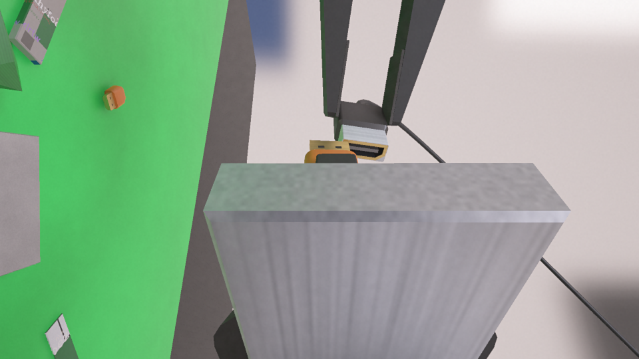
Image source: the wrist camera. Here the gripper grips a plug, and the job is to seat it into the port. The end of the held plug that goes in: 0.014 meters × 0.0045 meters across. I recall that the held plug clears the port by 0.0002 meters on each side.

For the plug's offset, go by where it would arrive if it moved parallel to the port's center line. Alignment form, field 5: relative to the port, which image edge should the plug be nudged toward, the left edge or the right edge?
Right edge
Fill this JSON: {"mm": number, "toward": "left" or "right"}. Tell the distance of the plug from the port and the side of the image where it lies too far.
{"mm": 13, "toward": "left"}
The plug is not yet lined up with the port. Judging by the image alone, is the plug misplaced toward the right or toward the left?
Toward the left
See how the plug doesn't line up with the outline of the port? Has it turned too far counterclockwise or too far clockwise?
counterclockwise
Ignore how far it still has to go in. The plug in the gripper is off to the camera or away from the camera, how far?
To the camera, 4 mm.
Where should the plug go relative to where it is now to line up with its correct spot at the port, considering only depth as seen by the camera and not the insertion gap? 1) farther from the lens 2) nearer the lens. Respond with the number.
1
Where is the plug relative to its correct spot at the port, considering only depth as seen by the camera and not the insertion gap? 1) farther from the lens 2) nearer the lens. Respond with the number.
2
